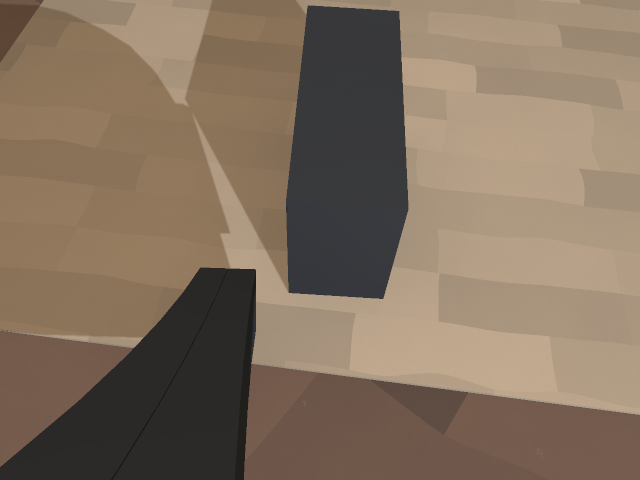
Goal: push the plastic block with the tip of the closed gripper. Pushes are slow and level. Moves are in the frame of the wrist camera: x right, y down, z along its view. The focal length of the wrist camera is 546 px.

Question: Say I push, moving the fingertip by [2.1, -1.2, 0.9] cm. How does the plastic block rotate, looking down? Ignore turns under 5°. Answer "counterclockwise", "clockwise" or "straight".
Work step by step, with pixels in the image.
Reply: The push goes from [229, 296] to [311, 250].
In the image, it goes mostly right.
The center of mass is at [344, 149]. Projected to the push's height, it's at [342, 173].
The push's line passes below the center of mass.
Pushing right, below the center of mass, turns it counterclockwise.
Answer: counterclockwise
